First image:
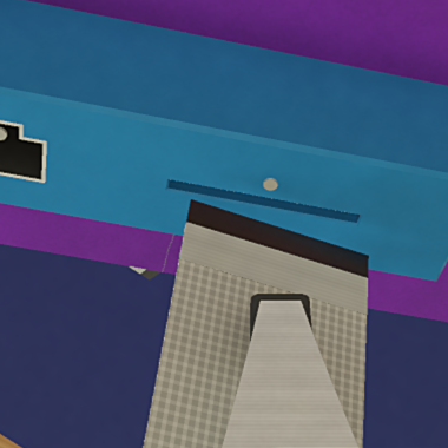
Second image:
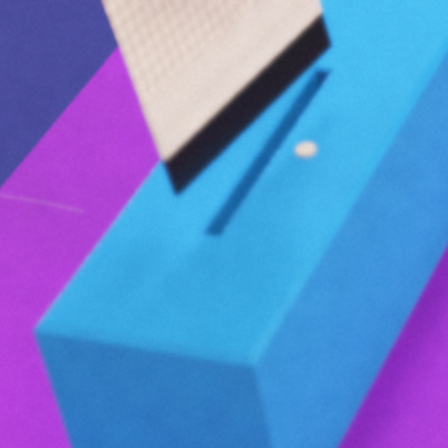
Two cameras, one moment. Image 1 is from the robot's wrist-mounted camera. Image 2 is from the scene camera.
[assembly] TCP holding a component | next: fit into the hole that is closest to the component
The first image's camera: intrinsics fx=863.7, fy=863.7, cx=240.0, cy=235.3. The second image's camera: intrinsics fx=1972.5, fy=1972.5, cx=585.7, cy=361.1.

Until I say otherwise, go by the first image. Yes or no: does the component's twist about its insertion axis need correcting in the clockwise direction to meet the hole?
No
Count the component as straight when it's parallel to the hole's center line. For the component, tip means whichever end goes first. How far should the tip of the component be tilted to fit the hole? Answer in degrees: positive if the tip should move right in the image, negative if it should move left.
-3.0°
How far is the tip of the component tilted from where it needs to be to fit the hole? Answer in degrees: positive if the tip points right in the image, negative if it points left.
+3.0°
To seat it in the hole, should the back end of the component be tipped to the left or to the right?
right
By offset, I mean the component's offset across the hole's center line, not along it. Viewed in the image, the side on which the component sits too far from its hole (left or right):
Right
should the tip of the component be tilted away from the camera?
yes
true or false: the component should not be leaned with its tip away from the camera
false
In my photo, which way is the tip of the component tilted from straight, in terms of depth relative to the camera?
Toward the camera
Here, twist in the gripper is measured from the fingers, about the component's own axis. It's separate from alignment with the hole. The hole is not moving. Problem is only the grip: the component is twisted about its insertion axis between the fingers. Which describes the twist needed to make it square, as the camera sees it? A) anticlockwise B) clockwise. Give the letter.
A
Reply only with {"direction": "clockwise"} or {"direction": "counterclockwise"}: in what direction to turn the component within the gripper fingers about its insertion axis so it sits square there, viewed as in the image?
{"direction": "counterclockwise"}
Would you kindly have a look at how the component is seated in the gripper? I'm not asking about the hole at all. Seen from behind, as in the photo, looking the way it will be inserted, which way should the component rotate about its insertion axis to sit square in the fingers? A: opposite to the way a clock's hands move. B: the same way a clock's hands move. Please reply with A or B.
A
